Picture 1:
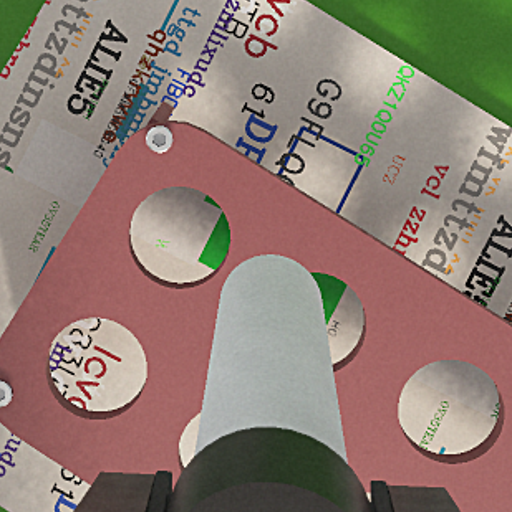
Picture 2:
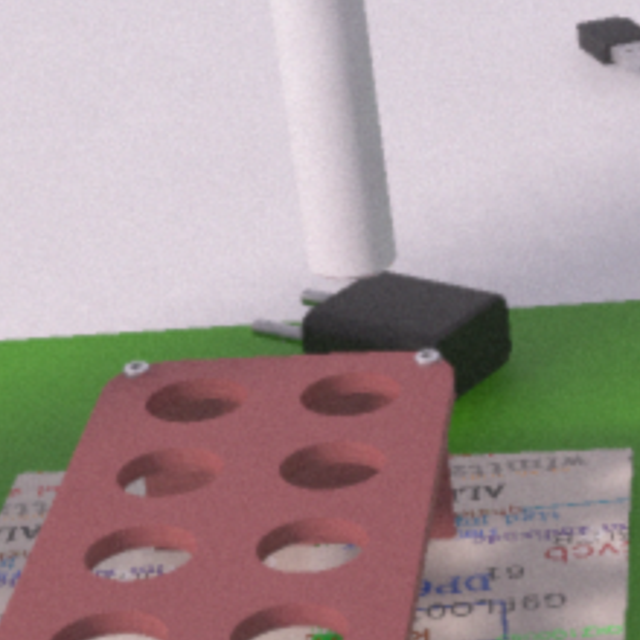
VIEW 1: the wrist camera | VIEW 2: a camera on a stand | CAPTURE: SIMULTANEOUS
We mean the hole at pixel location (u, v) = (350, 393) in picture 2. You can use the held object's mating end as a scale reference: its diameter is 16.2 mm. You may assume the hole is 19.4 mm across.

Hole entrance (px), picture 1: (179, 237)
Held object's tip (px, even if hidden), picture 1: (270, 303)
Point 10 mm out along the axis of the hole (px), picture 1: (176, 248)
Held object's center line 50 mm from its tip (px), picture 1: (270, 416)
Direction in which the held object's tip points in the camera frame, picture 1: [0.11, -0.01, 0.99]
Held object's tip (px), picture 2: (353, 264)
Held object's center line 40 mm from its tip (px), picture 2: (325, 58)
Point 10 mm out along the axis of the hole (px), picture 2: (345, 347)
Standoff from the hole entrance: 34.2 mm
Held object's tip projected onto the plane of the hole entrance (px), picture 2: (371, 429)
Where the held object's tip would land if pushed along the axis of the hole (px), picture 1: (266, 257)
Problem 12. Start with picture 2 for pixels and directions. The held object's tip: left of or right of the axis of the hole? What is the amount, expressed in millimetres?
Right, 3.2 mm
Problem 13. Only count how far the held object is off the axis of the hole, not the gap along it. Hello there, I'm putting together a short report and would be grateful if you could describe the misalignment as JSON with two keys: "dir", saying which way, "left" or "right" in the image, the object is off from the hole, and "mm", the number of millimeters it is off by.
{"dir": "right", "mm": 3.2}
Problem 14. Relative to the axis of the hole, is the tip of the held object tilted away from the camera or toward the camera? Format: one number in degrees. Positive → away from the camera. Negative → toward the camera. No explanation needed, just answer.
-1.2
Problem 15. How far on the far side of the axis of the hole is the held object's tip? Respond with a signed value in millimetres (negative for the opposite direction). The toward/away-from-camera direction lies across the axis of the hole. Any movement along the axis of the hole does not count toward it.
-16.3
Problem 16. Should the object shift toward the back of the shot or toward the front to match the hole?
Toward the back
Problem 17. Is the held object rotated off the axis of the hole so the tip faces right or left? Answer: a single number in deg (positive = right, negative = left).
1.2
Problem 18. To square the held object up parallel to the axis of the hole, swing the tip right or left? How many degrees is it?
Left, 1.2 degrees
